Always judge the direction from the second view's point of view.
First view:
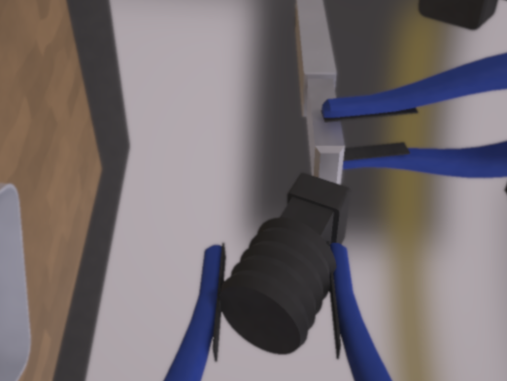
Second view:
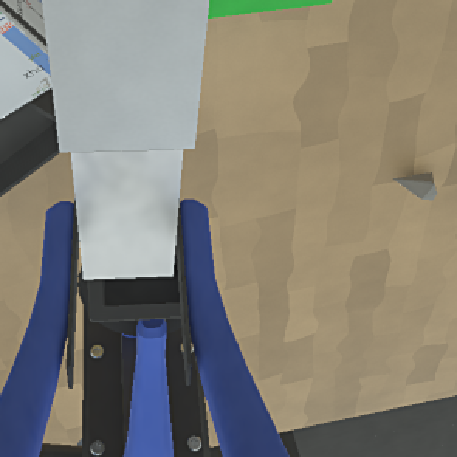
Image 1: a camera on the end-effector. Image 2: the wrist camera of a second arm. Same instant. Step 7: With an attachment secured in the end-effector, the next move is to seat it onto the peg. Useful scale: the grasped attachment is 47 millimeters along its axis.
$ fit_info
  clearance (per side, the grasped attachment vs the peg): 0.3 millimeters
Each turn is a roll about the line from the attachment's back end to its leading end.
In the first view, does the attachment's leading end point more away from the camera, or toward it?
Away
